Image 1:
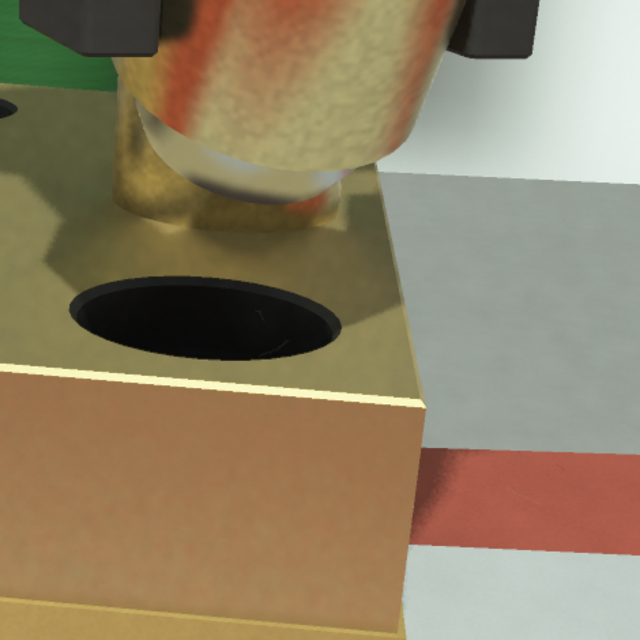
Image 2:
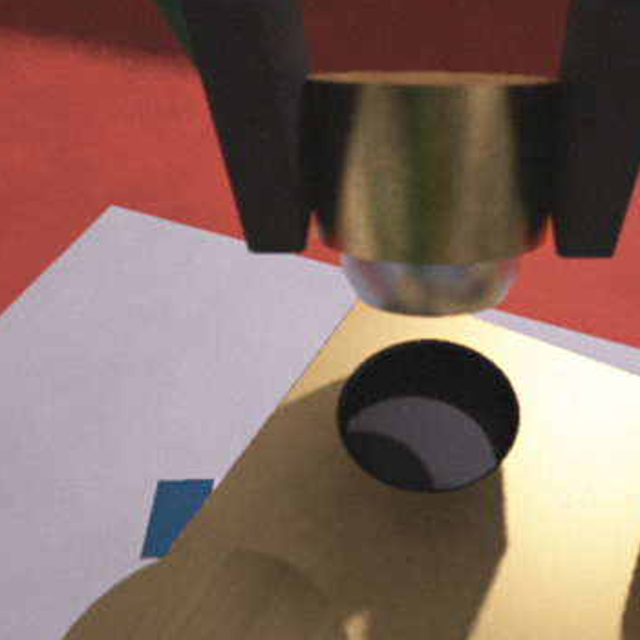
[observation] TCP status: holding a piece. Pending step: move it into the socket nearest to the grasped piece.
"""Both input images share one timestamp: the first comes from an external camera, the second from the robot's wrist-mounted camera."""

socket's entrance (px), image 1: (205, 315)
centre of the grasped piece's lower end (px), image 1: (243, 136)
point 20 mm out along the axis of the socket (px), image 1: (217, 156)
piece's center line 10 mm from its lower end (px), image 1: (266, 66)
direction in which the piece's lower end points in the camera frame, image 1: [-0.22, 0.67, 0.71]
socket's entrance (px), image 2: (428, 409)
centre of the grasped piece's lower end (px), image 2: (430, 290)
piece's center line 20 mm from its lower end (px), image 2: (432, 163)
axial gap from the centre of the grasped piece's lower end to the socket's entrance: 24 mm
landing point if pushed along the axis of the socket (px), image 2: (429, 378)
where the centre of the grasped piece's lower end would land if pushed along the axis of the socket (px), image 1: (227, 332)
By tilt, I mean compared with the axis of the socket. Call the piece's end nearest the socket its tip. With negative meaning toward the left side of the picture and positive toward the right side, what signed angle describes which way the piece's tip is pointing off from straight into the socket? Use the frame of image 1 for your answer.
-11°
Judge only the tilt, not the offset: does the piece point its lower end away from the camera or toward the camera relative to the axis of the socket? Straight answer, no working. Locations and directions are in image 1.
away
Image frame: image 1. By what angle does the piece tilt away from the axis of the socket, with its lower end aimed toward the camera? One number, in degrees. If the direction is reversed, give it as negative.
-25
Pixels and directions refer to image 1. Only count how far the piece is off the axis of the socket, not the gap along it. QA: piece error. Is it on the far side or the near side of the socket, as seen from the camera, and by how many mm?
Near side, 6 mm
